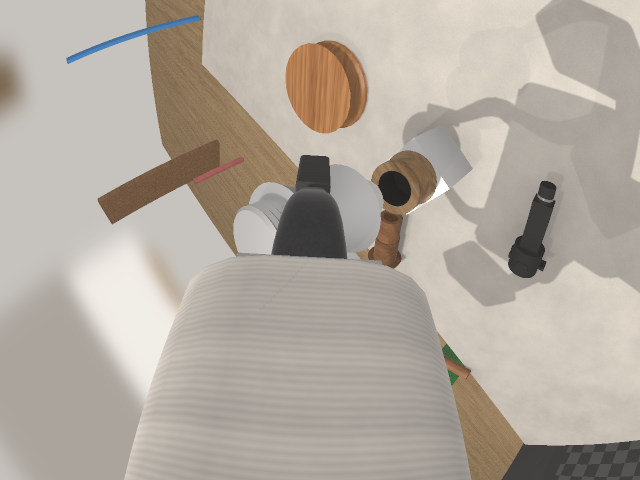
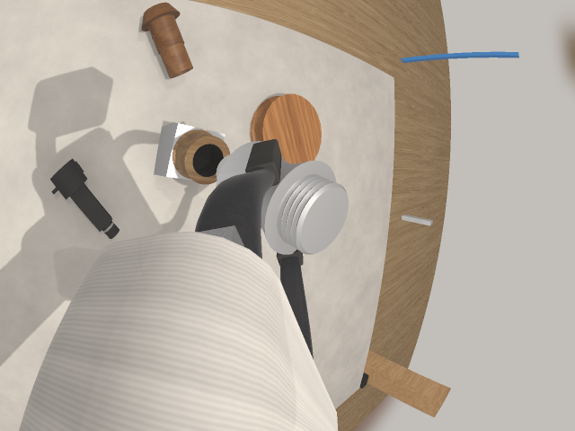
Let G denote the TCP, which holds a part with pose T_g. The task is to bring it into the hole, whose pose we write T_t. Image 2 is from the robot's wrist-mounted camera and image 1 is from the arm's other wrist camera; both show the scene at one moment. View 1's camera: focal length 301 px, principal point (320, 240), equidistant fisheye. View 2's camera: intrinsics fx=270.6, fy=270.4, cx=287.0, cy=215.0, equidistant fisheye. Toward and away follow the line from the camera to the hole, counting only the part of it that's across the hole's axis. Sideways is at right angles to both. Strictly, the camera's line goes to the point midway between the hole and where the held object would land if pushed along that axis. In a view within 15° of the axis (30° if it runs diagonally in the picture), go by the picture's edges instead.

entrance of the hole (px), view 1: (394, 188)
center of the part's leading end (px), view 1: (366, 198)
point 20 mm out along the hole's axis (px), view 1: (377, 199)
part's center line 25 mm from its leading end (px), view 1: (337, 211)
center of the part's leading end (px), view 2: (231, 171)
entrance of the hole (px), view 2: (208, 160)
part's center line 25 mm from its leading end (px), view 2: (255, 183)
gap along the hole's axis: 28 mm
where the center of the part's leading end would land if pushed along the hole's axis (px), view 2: (212, 161)
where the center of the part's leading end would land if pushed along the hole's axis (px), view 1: (391, 183)
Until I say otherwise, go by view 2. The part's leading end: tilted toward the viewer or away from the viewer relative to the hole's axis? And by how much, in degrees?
5° toward
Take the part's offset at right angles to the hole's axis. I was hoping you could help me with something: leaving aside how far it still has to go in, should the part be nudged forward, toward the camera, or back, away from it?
forward
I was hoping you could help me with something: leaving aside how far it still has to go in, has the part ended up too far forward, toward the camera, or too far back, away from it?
back
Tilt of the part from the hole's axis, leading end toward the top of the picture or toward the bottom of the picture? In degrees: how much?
1° up
